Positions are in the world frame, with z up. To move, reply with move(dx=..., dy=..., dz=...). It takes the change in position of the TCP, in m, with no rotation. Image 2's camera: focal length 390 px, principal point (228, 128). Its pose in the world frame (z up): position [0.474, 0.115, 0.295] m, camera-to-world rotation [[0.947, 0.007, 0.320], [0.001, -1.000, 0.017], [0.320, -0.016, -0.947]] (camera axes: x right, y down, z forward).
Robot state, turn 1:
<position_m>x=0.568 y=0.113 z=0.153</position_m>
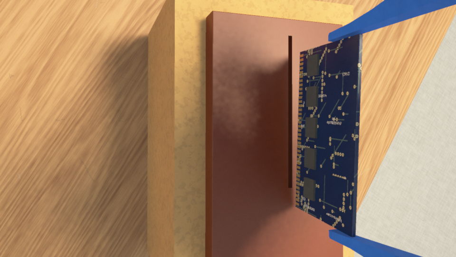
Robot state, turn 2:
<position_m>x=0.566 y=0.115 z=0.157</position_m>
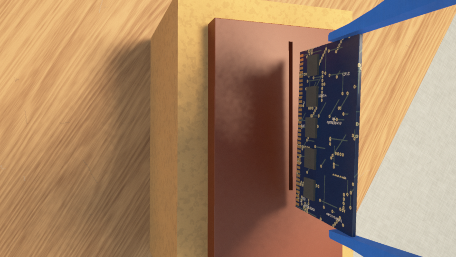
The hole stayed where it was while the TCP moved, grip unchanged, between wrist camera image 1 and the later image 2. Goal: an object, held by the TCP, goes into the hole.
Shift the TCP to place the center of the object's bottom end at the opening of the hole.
move(dx=0.000, dy=0.007, dz=-0.009)
